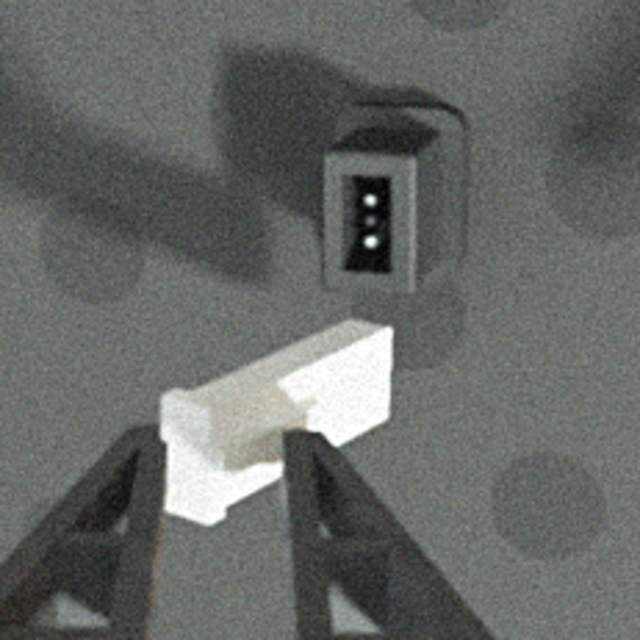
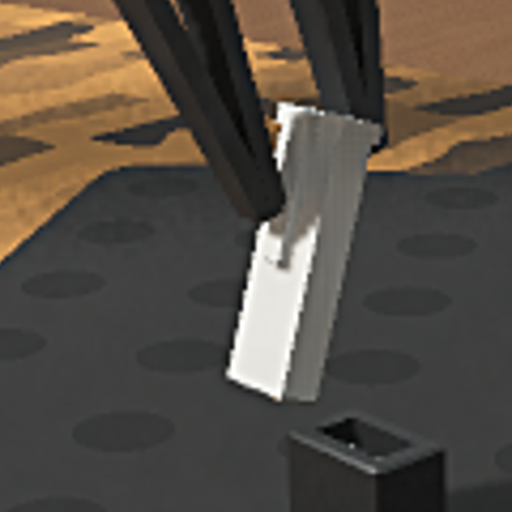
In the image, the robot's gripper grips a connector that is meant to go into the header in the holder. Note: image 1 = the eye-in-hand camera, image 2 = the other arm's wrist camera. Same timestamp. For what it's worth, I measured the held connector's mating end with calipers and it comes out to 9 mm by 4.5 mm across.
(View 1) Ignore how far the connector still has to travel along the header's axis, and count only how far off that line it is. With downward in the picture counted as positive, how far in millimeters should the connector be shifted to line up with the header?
-13.7 mm

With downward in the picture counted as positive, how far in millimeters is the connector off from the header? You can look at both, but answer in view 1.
+13.7 mm

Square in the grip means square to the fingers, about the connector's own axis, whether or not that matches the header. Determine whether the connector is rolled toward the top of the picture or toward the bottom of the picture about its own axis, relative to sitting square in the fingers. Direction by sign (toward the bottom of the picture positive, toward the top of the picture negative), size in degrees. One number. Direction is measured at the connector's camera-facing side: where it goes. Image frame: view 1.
-1

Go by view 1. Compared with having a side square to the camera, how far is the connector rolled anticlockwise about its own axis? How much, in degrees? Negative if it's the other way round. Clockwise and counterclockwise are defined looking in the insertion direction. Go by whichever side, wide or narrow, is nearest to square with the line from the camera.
-35

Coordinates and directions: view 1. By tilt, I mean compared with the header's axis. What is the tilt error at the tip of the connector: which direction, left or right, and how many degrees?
Right, 19°

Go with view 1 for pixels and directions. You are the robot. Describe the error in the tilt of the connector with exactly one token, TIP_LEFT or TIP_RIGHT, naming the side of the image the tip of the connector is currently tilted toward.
TIP_RIGHT

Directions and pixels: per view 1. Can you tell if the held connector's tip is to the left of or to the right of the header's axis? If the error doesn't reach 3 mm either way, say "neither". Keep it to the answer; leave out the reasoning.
neither

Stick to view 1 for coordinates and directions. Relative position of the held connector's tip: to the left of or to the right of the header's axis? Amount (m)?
0.0008 m right
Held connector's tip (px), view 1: [370, 367]
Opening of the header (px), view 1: [366, 224]
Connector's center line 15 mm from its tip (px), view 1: [279, 412]
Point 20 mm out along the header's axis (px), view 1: [308, 279]
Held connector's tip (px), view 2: [270, 391]
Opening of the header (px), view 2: [365, 437]
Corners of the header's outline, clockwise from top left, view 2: [314, 430], [352, 417], [416, 444], [378, 458]
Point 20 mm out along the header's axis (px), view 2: [361, 239]
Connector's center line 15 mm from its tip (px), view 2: [302, 246]
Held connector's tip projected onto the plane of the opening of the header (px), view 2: [271, 399]
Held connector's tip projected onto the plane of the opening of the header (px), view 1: [372, 364]

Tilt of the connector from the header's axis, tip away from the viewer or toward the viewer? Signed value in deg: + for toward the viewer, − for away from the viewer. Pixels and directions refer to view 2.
13

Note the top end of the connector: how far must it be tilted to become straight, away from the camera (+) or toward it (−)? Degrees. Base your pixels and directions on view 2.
-13°
